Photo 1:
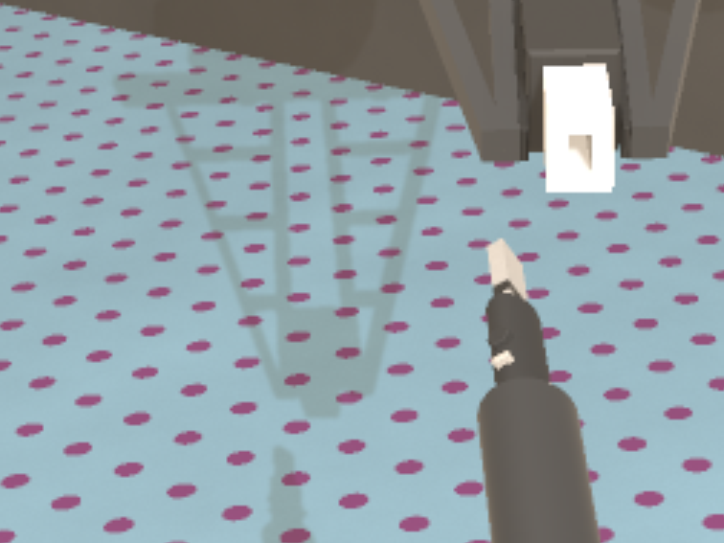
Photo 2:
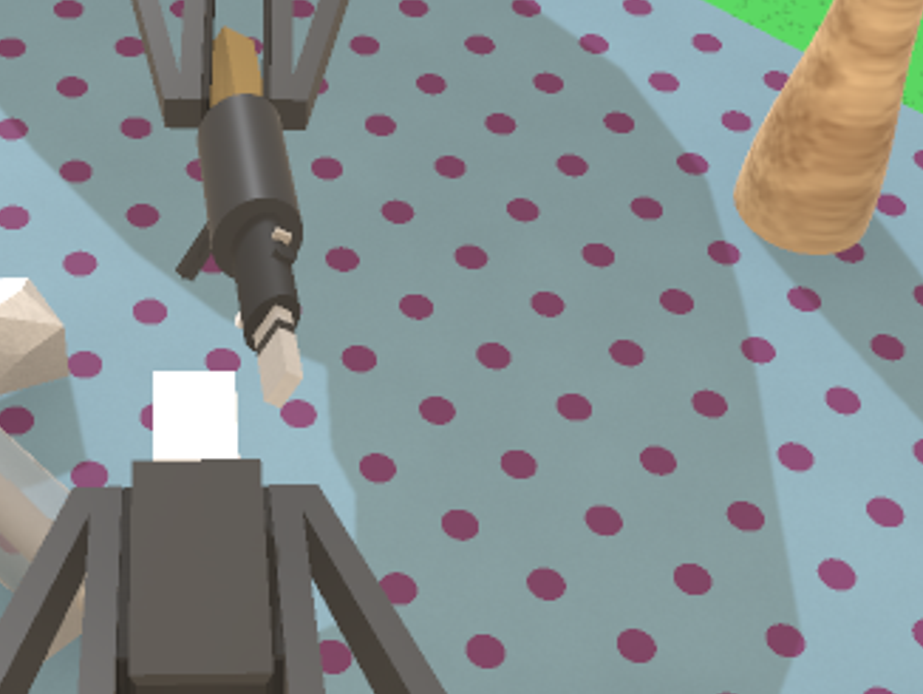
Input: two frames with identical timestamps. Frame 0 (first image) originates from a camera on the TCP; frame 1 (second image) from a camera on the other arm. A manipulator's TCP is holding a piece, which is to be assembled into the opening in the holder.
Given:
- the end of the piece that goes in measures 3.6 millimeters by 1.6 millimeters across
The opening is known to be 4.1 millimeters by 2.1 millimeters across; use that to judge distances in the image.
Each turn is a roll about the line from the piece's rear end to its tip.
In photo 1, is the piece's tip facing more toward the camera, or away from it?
away
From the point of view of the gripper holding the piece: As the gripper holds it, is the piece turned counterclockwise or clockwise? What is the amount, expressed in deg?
counterclockwise, 30.3°
